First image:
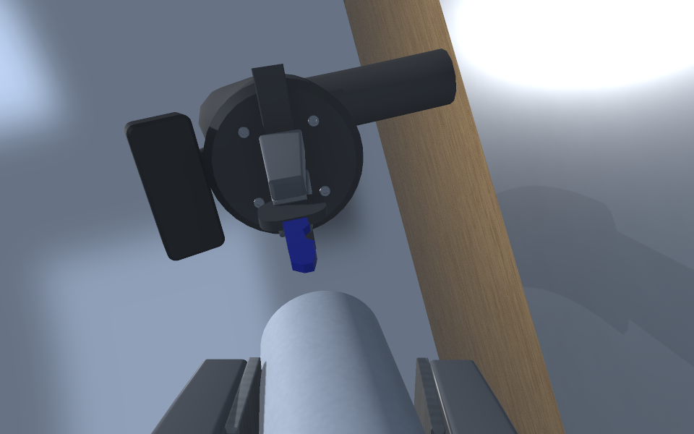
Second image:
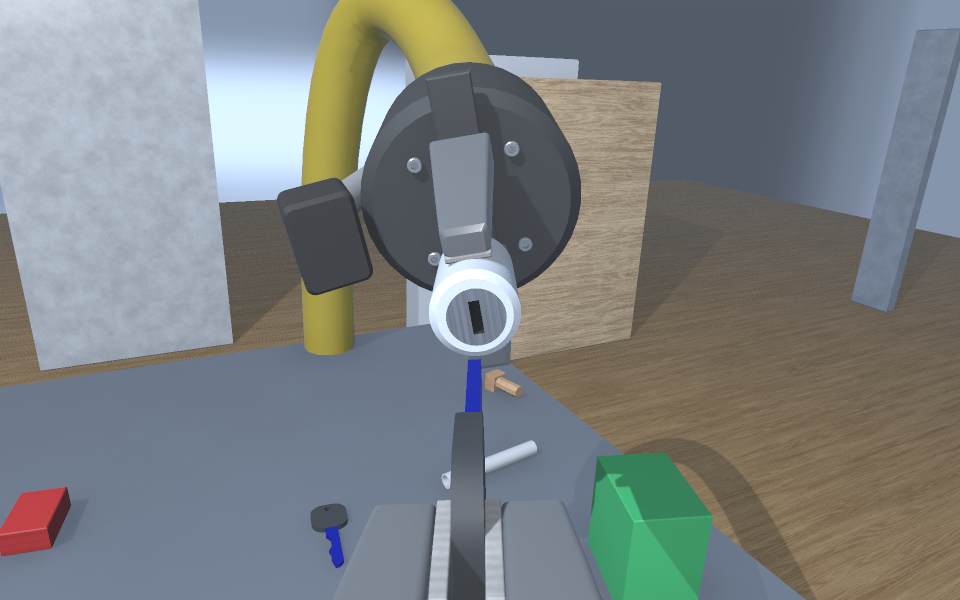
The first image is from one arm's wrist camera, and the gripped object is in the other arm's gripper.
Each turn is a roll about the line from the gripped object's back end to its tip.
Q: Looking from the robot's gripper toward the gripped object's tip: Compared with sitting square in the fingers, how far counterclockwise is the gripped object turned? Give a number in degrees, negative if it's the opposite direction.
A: 0
